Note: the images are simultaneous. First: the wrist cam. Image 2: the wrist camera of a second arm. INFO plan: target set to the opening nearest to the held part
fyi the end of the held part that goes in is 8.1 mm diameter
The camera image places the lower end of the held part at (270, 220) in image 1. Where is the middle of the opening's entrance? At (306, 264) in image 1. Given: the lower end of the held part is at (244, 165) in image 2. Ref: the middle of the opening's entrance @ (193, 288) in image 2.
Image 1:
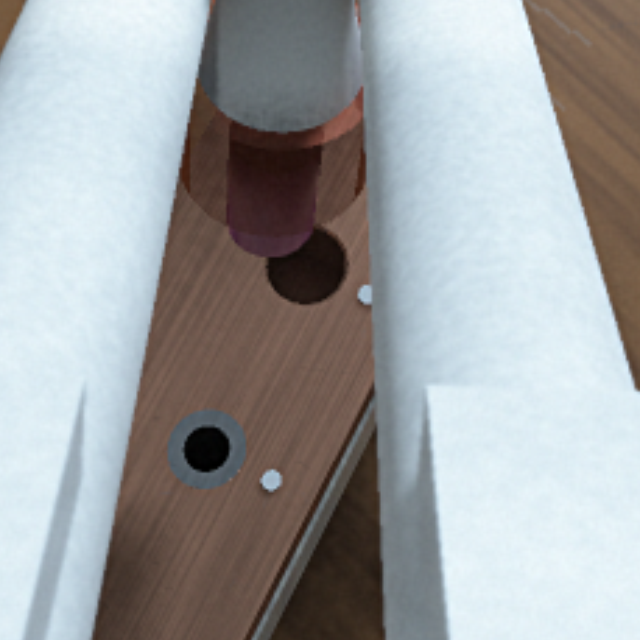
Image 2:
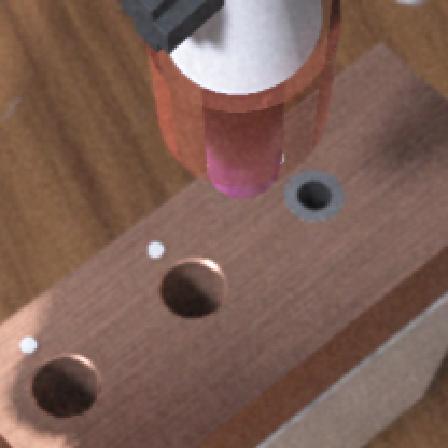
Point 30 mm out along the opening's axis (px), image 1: (311, 183)
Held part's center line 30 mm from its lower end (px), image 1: (283, 43)
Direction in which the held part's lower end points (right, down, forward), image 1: [-0.18, 0.58, 0.79]
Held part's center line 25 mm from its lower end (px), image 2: (242, 36)
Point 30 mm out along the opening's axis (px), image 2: (210, 135)
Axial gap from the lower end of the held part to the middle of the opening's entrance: 24 mm
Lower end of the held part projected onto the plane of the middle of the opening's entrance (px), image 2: (225, 285)
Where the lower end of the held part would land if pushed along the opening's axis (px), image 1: (270, 283)

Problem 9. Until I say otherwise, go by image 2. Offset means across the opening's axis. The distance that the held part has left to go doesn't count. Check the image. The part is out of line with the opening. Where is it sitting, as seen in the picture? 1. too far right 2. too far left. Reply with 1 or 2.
1

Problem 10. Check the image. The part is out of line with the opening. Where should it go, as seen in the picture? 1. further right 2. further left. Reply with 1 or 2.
2

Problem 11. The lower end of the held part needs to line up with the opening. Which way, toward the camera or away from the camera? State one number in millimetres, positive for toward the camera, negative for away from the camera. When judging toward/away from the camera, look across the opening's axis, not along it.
1

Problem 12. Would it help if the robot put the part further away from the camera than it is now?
No

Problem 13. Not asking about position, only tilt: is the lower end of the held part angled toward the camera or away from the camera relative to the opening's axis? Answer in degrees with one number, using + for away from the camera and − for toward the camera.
12

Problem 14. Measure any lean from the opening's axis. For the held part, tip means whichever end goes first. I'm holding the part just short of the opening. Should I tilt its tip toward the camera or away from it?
Toward the camera.

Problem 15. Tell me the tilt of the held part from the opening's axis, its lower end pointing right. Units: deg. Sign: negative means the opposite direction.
5

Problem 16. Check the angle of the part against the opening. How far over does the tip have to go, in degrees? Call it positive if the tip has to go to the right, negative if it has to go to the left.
-5°

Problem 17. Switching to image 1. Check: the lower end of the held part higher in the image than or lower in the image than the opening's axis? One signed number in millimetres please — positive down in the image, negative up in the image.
2
